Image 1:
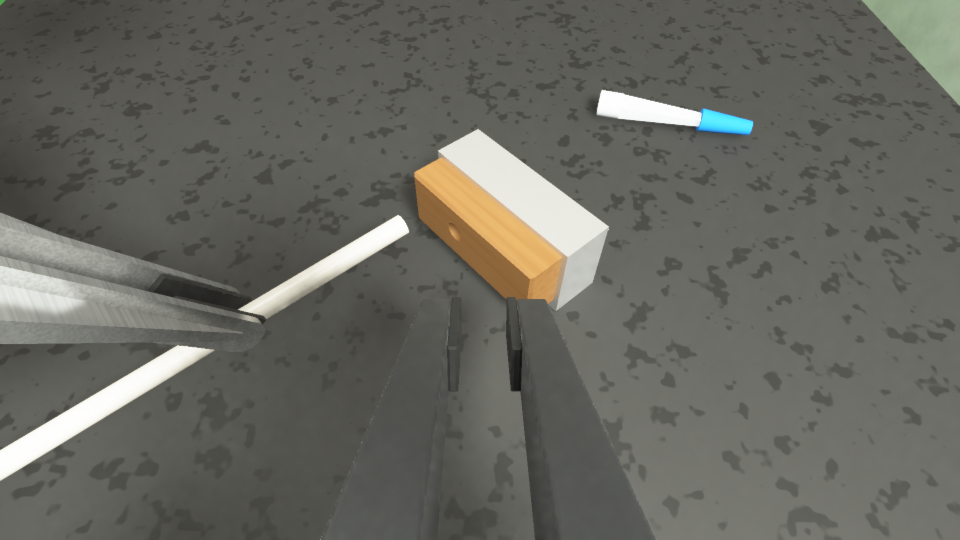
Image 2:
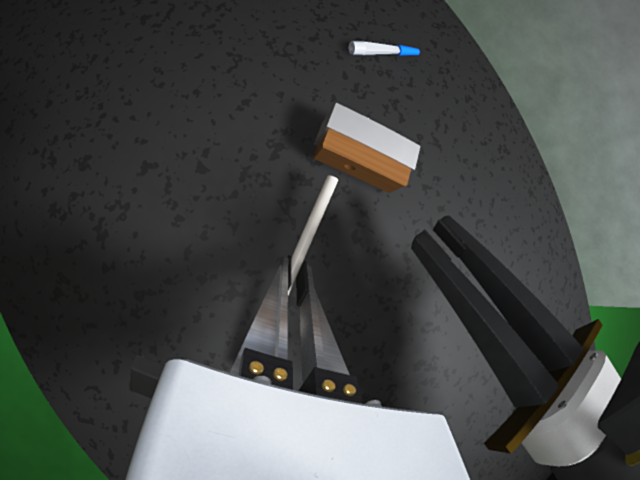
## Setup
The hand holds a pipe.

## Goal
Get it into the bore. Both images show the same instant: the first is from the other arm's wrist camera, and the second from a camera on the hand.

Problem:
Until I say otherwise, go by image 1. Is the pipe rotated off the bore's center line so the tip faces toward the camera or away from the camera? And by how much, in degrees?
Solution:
Toward, 6 deg

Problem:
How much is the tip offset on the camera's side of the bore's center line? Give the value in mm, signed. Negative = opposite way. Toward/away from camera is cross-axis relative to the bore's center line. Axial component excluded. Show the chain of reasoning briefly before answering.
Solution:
Image 1: tip at x=402, y=224, bore at x=455, y=232
Image 2: tip at x=332, y=178, bore at x=349, y=167
Let g be the gap along the axis, d the offset away from image 1's camera, and s the offset downward in image 1
s ≈ -11.4 mm
In image 1 it looks 13.2 mm out along the axis: 0.92 g + 0.4 d + 0.01 s = 13.2
In image 2 it looks -7.7 mm across the axis (right is positive): -0.78 d + 0.62 s = -7.7
Solving: g = 14.1 mm, d = 0.8 mm
So: -0.8

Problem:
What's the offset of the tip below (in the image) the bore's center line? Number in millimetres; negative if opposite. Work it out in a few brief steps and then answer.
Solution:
Tip at x=402, y=224, bore at x=455, y=232
Gap along the axis ≈ 14.3 mm
Pushed straight in, it lands at x=436, y=204
Its miss has a component of 33.4 px up in the image
Scale that way ≈ 2.93 px/mm
Offset = 33.4 / 2.93 = 11.4 mm
So: -11.4
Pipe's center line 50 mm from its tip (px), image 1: x=264, y=306
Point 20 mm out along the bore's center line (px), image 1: x=407, y=261
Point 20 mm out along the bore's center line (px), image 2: x=340, y=195
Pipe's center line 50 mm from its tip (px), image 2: x=299, y=255
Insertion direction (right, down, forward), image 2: [0.31, -0.93, 0.18]
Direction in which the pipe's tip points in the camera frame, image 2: [0.39, -0.91, 0.11]
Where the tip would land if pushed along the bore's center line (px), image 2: x=339, y=157

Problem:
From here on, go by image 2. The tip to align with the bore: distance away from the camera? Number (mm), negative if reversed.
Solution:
8.3
